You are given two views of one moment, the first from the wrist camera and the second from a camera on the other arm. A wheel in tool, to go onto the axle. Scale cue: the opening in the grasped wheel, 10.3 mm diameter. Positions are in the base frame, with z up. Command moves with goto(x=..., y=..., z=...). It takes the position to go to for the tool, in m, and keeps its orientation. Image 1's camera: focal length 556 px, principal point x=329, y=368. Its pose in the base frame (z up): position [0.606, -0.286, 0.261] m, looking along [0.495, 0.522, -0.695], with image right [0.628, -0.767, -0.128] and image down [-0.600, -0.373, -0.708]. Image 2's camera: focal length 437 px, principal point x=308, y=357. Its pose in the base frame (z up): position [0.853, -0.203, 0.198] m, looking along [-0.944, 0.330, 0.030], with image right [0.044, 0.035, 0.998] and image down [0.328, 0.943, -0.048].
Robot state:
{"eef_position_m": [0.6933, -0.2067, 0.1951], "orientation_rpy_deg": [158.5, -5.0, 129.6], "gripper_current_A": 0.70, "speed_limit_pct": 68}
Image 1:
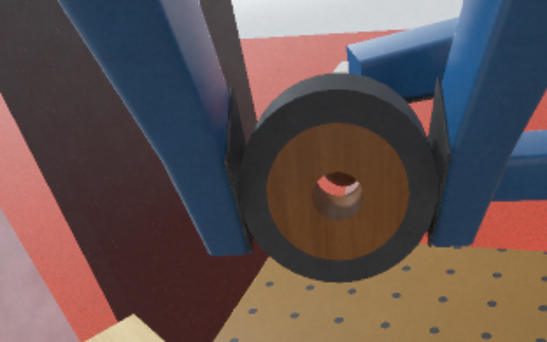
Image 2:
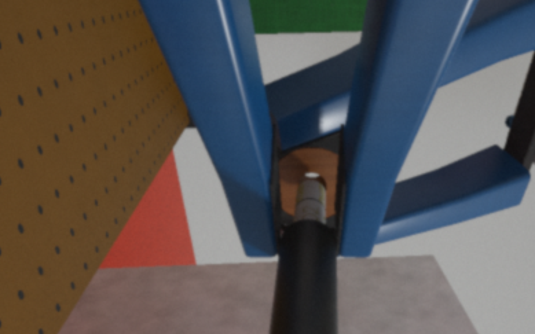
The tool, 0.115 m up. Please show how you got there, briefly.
Now at [0.6933, -0.2067, 0.1951]
Move by [0.0000, 0.0000, 0.1150]
x: 0.6933 + 0.0000 = 0.6933
y: -0.2067 + 0.0000 = -0.2067
z: 0.1951 + 0.1150 = 0.3101
Answer: goto(x=0.6933, y=-0.2067, z=0.3101)
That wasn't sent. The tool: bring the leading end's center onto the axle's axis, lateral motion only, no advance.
goto(x=0.6933, y=-0.2067, z=0.1949)
